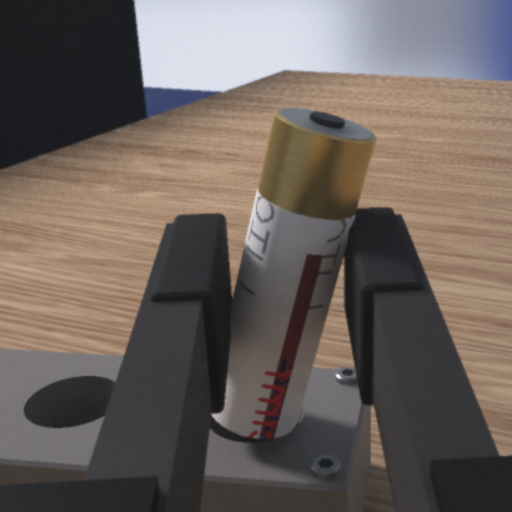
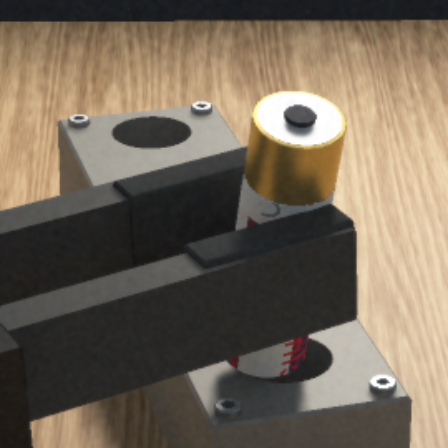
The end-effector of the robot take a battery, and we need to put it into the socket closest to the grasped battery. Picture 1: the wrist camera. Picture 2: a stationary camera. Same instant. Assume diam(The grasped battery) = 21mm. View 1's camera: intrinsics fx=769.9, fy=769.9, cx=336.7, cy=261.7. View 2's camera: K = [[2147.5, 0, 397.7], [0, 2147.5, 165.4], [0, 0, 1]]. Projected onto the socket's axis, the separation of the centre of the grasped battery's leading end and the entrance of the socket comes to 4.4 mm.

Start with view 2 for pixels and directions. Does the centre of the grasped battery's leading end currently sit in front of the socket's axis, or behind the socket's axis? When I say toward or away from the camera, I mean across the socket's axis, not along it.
in front
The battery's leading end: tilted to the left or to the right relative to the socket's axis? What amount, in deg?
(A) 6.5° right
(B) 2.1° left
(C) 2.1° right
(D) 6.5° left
D
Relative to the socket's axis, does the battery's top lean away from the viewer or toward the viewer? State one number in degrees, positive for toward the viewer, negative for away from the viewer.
13.7
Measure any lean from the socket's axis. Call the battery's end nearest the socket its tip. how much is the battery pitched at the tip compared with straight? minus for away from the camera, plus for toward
-13.7°
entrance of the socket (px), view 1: x=255, y=413
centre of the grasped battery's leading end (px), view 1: x=253, y=411
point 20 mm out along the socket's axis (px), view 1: x=251, y=340
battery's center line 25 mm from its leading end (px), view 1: x=276, y=318
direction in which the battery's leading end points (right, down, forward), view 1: [-0.25, 0.90, 0.37]
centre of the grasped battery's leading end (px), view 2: x=262, y=348
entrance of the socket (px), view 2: x=284, y=358
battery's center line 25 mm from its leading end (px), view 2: x=274, y=270
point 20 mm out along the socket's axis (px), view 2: x=285, y=285
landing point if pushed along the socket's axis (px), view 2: x=262, y=363
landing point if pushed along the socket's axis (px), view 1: x=254, y=427
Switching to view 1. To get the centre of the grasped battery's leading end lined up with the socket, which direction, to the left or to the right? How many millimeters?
0.6 mm right
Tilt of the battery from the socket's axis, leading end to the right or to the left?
left
